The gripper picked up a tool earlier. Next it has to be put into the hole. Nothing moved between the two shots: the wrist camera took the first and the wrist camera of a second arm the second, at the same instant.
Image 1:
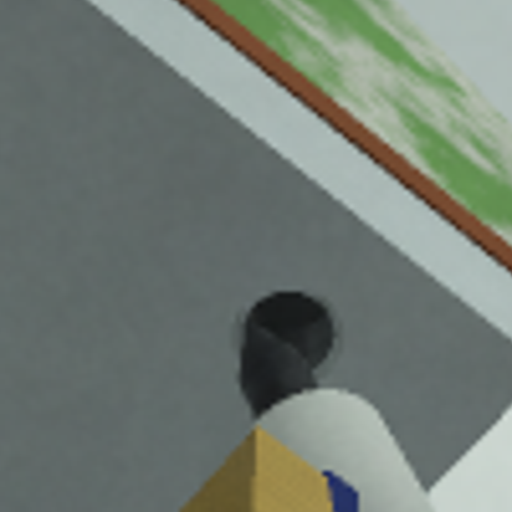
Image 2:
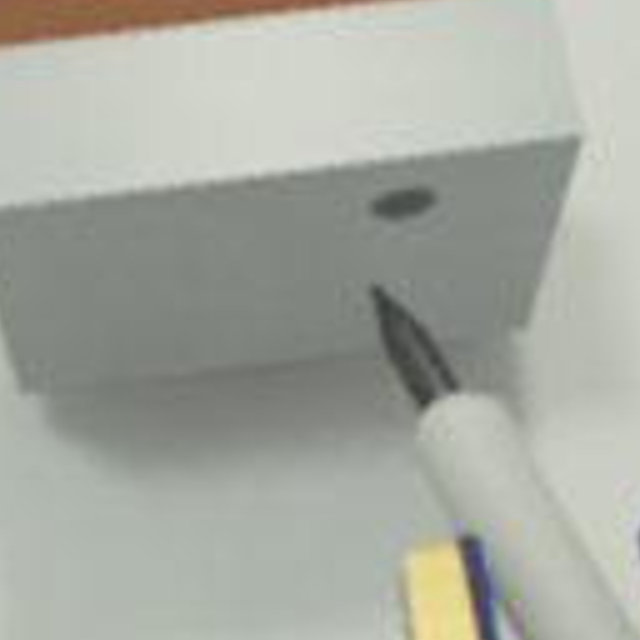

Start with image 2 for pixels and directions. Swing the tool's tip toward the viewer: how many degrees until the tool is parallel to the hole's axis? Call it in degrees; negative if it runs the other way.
3
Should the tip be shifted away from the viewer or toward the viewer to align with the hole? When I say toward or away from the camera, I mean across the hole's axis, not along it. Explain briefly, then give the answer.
Image 2: tip at (373,285), hole at (405,208)
Image 1: tip at (248,325), hole at (288,337)
Let g be the gap along the axis, d the offset away from image 2's camera, and s the offset to the right in image 2
s ≈ -4.0 mm
In image 2 it looks 6.1 mm out along the axis: 0.89 g + 0.45 d + 0.01 s = 6.1
In image 1 it looks -0.5 mm out along the axis: 0.38 g + 0.83 d + 0.4 s = -0.5
Solving: g = 8.1 mm, d = -2.4 mm
So: away
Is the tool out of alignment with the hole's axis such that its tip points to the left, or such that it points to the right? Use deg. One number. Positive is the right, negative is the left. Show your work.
Tip at (373,285)
30 mm back along its center line: (539,570)
If it were straight, that would be at (432,612)
The difference has a component of 112.7 px to the right
At about 12.26 px/mm, that's 112.7 / 12.26 = 9.2 mm
Its back end leans asin(9.2 / 30) = 18° that way, so its tip points to the left
So: -18
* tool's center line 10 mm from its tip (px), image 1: (288,405)
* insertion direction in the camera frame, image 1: [0.00, -0.39, 0.92]
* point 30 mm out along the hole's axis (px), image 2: (464,520)
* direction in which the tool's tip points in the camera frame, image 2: [-0.43, -0.80, 0.42]
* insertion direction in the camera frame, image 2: [-0.15, -0.92, 0.37]
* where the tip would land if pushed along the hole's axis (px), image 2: (359,205)
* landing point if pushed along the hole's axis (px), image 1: (255,280)
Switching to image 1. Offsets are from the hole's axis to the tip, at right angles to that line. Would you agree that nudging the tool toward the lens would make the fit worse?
Yes
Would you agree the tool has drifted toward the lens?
Yes
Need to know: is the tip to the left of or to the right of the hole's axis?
left
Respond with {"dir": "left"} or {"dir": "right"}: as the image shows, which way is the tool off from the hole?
{"dir": "left"}
